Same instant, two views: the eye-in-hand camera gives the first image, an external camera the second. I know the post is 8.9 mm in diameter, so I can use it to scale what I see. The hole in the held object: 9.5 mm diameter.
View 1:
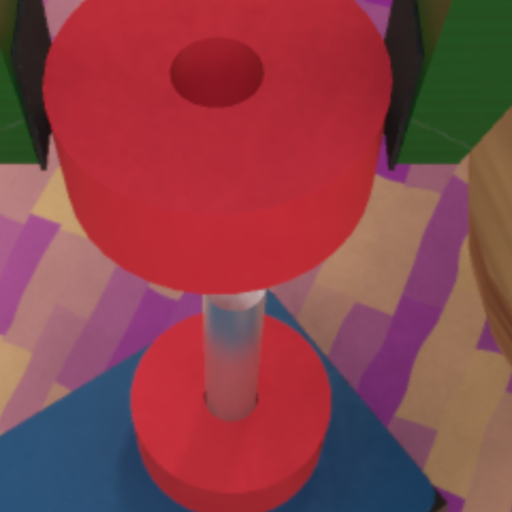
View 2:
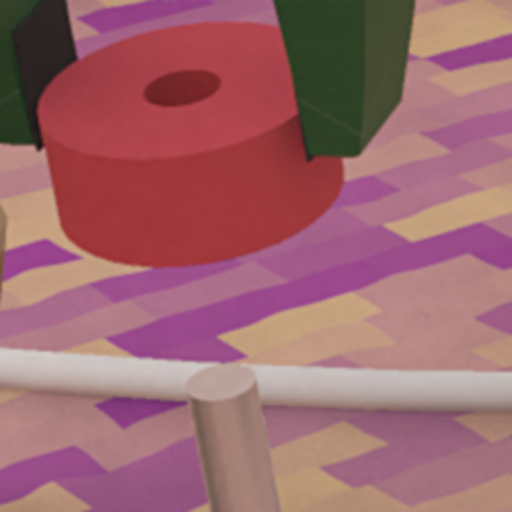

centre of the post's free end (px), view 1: (234, 282)
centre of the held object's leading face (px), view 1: (219, 164)
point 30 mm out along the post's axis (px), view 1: (238, 144)
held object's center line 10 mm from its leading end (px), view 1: (217, 104)
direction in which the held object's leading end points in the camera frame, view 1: [0.02, 0.49, 0.87]
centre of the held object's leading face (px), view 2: (200, 196)
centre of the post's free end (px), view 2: (220, 381)
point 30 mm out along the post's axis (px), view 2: (179, 170)
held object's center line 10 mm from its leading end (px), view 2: (188, 123)
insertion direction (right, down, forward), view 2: [0.22, 0.85, 0.48]
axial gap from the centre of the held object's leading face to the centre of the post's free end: 27 mm
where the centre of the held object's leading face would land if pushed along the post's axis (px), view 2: (236, 382)
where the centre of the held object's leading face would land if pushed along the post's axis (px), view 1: (219, 283)
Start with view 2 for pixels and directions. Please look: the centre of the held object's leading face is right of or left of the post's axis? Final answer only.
right
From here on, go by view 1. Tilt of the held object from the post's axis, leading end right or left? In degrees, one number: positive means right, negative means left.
+1
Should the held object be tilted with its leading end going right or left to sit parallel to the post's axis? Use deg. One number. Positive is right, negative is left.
-1
